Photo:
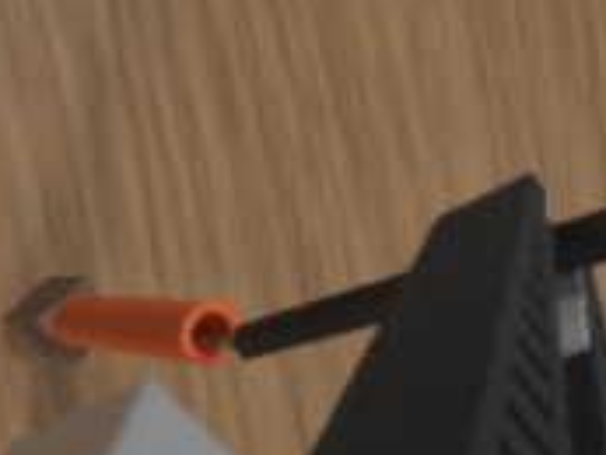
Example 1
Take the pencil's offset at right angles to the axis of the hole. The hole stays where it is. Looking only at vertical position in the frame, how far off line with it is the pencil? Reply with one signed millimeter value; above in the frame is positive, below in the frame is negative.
-3.1 mm
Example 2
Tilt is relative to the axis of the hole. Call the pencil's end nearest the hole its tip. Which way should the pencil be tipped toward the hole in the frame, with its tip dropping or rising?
rising
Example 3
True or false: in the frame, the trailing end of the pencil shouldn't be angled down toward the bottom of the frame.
False
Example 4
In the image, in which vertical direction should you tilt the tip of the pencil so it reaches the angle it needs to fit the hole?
Up
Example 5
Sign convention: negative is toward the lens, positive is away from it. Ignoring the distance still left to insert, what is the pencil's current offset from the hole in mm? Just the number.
-3.8
